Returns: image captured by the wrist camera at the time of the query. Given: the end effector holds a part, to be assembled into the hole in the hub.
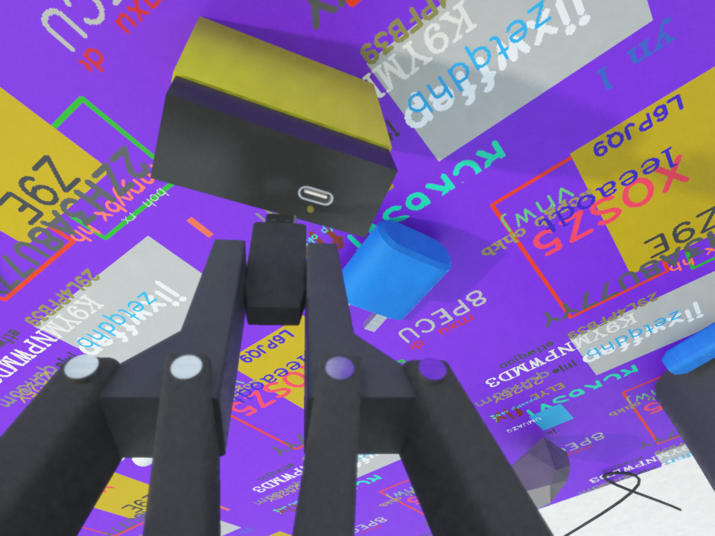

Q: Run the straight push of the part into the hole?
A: Not yet. Tilt the part's rear end 3 degrees right, pivoting on its leading end. Twist it 17 degrees clockwise, as seen from its rear end. Move the part 9.8 mm right and 2.1 mm closer to the camera. Then slide it straight in.
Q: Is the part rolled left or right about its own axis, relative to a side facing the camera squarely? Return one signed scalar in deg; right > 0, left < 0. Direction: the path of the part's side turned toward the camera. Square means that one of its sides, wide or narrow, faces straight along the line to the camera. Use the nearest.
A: -3
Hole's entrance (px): (315, 195)
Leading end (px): (281, 217)
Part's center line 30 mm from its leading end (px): (275, 292)
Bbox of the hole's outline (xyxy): [300, 187, 331, 203]
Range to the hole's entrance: 14.0 cm
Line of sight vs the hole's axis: 29 degrees
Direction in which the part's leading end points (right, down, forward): [-0.08, -0.63, 0.77]
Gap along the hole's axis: 7.0 mm
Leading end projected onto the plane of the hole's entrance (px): (281, 204)
